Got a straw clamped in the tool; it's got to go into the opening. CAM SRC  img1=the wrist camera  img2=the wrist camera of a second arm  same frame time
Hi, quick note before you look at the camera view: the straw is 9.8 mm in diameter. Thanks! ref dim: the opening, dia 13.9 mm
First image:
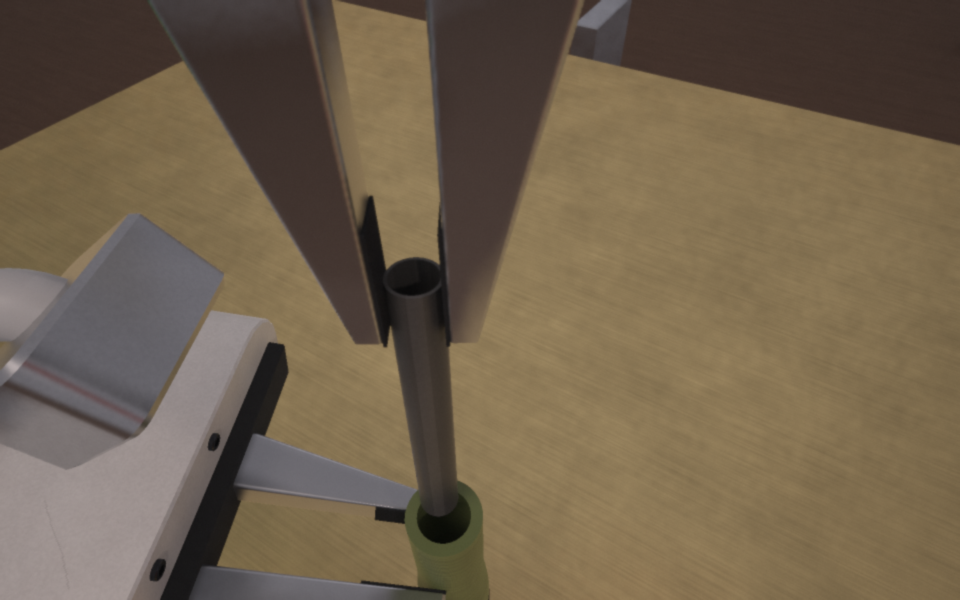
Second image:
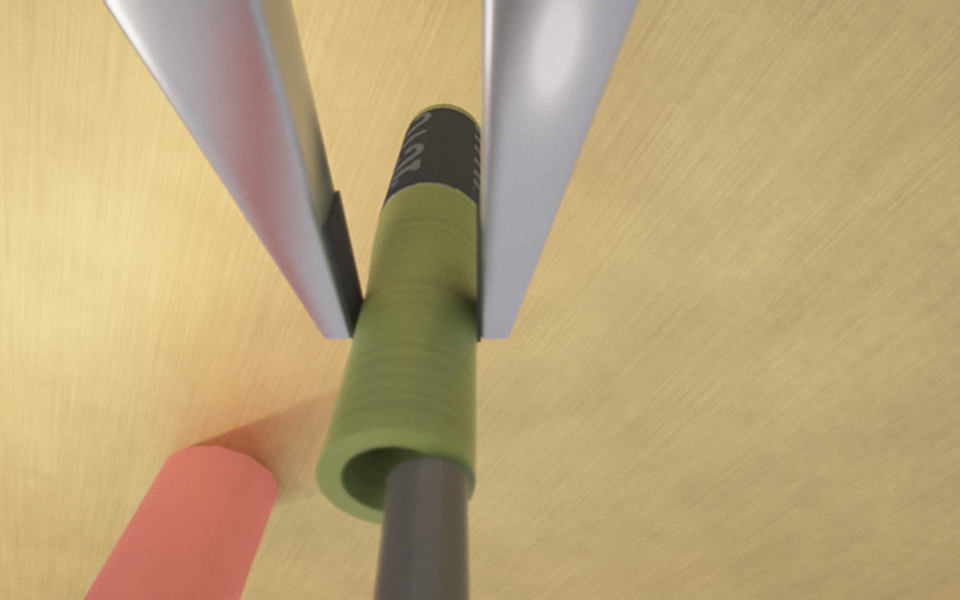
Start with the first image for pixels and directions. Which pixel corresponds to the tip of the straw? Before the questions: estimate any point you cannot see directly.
(439, 497)
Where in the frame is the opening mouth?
(443, 515)
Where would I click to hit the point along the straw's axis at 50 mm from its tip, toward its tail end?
(425, 379)
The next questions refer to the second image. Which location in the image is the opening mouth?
(396, 481)
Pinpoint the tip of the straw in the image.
(427, 483)
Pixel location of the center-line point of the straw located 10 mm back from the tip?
(423, 563)
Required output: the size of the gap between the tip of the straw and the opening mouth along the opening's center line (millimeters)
1 mm
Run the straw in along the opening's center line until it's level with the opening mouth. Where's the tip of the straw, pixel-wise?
(428, 474)
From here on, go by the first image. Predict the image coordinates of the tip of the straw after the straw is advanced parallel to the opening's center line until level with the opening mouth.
(439, 499)
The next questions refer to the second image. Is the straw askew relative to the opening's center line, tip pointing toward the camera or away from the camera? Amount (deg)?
0°
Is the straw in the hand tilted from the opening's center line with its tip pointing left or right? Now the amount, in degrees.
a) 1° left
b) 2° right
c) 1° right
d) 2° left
d
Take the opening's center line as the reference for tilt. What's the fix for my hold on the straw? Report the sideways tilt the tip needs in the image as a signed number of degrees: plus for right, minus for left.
2°
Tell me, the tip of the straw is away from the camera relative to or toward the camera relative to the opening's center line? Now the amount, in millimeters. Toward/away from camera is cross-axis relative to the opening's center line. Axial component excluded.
toward, 2 mm
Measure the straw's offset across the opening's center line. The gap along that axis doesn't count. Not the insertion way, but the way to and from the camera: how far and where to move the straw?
2 mm farther from the camera
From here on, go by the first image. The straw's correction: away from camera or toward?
Toward the camera.
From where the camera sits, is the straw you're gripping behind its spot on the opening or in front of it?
Behind
